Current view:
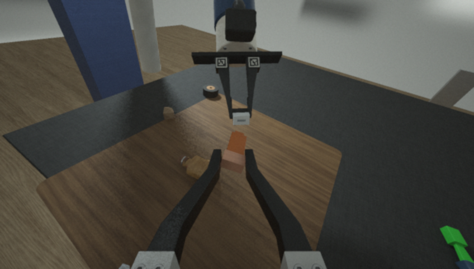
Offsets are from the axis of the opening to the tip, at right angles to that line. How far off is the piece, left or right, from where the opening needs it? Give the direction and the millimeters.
5 mm left
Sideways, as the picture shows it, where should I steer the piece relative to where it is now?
Further right
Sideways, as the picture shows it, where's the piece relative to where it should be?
Too far left
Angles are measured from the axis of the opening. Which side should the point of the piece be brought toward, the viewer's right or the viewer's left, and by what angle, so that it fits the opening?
The viewer's left, 12°
